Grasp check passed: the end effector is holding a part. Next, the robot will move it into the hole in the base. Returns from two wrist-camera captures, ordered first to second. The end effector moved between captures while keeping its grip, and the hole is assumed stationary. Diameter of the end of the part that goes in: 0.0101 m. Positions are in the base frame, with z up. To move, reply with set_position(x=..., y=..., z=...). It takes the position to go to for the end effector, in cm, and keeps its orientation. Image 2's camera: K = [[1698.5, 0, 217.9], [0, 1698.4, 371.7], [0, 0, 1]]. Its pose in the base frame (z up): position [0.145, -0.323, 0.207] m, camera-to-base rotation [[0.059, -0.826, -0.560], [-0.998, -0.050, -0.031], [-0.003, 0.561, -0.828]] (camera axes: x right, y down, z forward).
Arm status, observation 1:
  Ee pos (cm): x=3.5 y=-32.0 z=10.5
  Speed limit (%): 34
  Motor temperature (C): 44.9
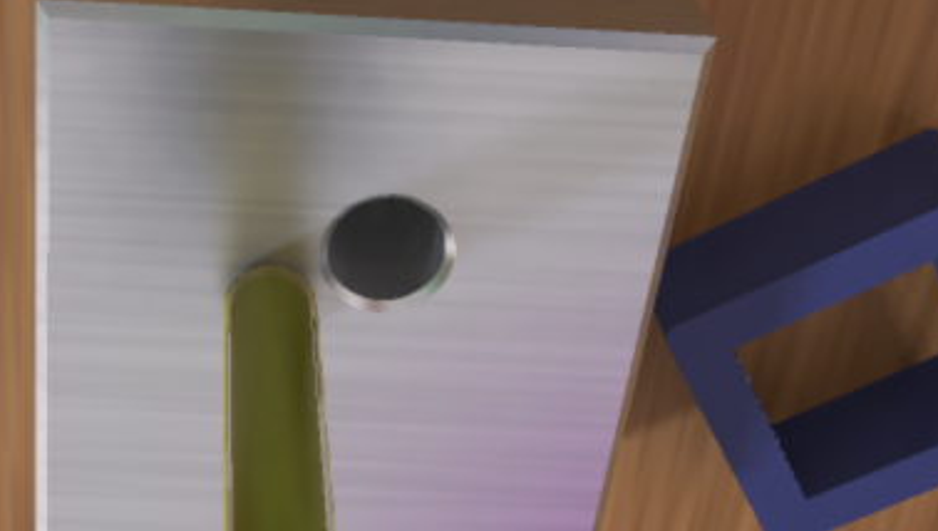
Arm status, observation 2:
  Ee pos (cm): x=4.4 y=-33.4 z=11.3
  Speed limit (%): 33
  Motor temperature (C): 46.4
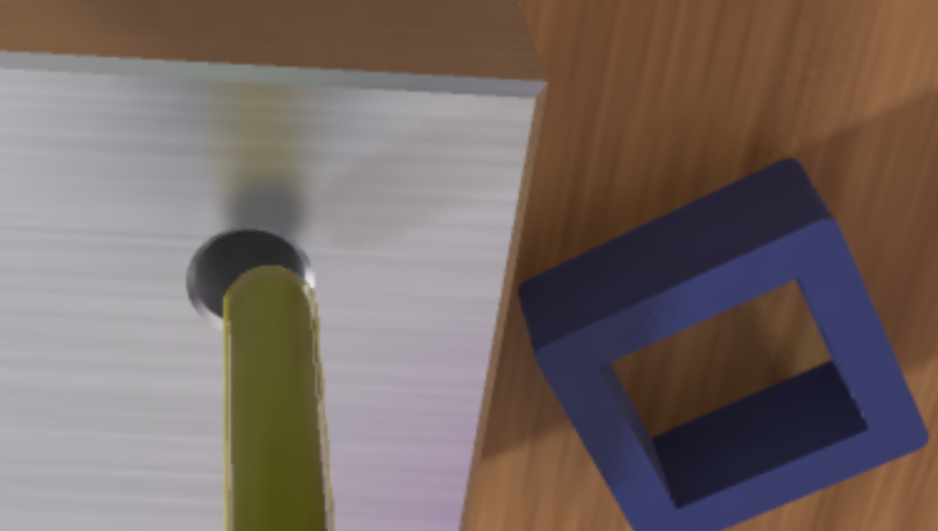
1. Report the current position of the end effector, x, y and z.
x=4.4 y=-33.4 z=11.3
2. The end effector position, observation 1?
x=3.5 y=-32.0 z=10.5
